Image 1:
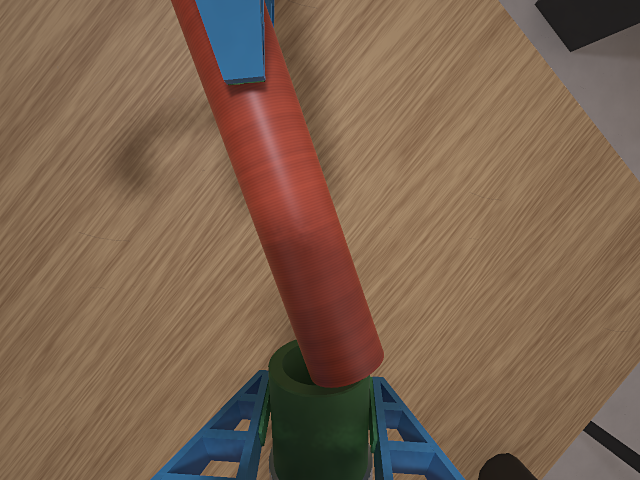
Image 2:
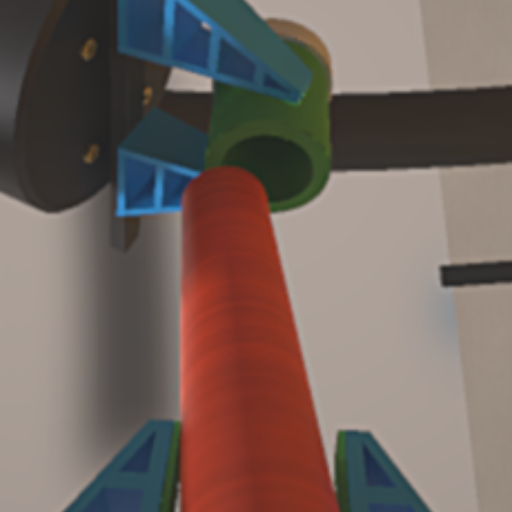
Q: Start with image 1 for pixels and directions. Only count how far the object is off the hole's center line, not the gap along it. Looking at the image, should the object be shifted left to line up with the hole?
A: Yes
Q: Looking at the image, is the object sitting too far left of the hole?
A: No
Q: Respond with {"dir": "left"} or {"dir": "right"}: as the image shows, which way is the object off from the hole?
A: {"dir": "right"}
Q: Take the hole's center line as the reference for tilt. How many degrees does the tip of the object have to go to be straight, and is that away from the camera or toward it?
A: 6°, away from the camera
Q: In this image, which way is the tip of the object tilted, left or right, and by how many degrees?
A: Right, 19 degrees
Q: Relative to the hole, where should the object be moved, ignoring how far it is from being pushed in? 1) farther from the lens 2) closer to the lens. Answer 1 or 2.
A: 1
